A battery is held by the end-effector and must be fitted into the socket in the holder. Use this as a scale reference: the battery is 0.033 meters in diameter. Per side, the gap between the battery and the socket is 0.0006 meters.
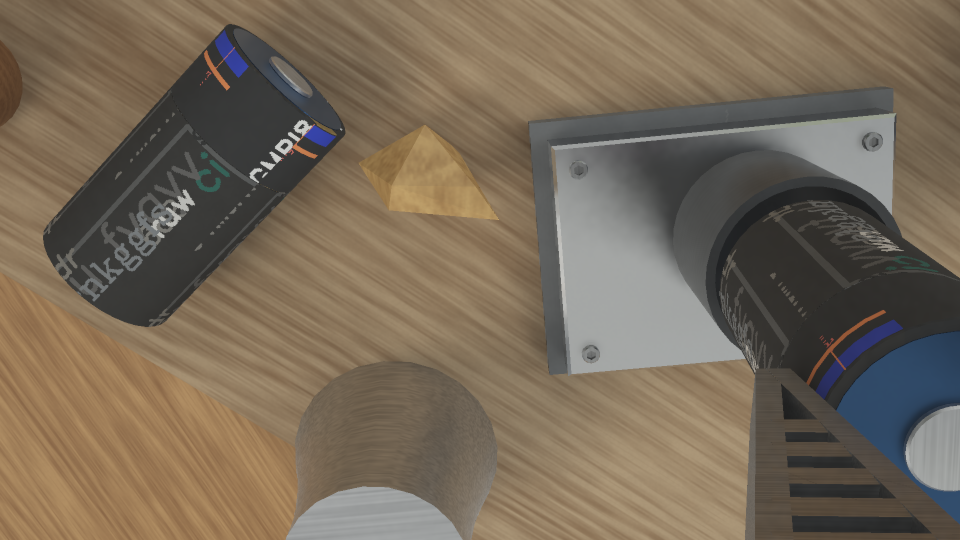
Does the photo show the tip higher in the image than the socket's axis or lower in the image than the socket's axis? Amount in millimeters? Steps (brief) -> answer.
Tip at x=810, y=286, socket at x=805, y=274
Gap along the axis ≈ 6.1 mm
Pushed straight in, it lands at x=799, y=277
Its miss has a component of 2.6 px down in the image
Scale that way ≈ 5.07 px/mm
Offset = 2.6 / 5.07 = 0.5 mm
=> 0.5 mm lower
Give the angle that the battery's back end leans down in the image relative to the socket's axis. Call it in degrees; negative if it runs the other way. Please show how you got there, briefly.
Tip at x=810, y=286
50 mm back along its center line: x=916, y=405
If it were straight, that would be at x=939, y=399
The difference has a component of 6.8 px down in the image
At about 7.03 px/mm, that's 6.8 / 7.03 = 1.0 mm
Its back end leans asin(1.0 / 50) = 1° that way, so its tip points up in the image
=> 1
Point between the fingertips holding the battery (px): x=911, y=399
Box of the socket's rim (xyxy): [715, 186, 895, 358]
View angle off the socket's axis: 25°
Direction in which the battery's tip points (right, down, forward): [0.06, -0.29, 0.95]
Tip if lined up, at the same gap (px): x=816, y=284
